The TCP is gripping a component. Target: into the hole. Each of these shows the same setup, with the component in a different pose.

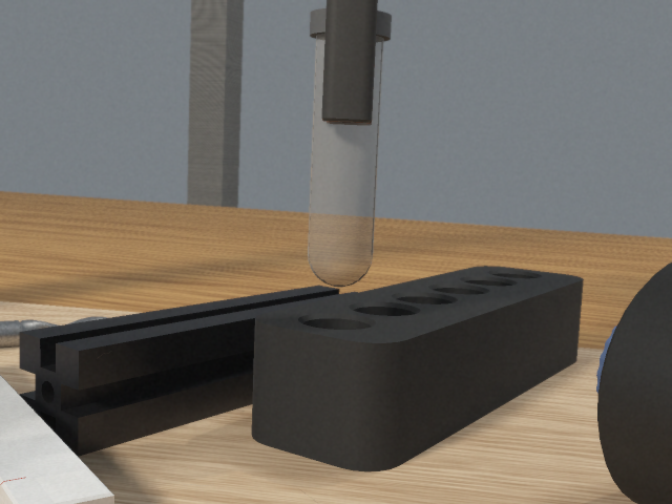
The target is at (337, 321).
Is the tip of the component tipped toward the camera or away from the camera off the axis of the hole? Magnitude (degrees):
0°

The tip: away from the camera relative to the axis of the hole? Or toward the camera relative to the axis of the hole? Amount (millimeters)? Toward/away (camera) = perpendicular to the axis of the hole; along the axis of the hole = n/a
0.0 mm

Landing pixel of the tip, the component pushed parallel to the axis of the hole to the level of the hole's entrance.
(337, 321)

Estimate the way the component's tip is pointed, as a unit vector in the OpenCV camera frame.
[-0.04, 0.99, 0.13]

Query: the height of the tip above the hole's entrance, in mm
10.7 mm

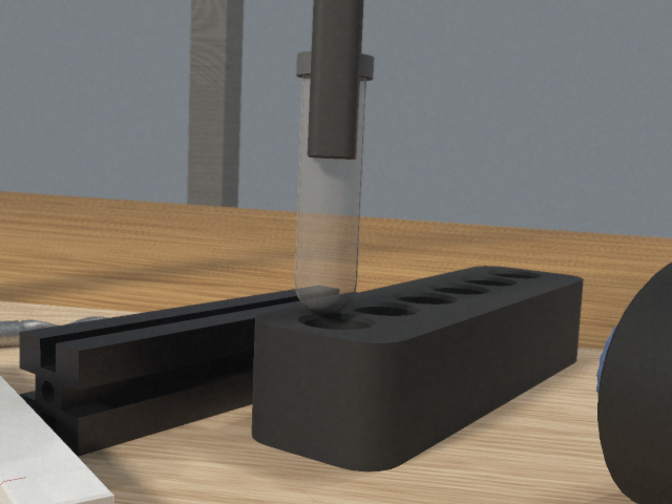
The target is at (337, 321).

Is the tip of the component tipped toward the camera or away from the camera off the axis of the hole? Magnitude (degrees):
Toward, 1°

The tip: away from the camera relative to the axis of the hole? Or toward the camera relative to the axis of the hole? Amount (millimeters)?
Away, 10.4 mm

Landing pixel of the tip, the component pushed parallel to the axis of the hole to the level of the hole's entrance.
(324, 313)

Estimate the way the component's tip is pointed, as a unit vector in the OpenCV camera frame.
[-0.04, 0.99, 0.11]

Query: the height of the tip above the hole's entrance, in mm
0.2 mm
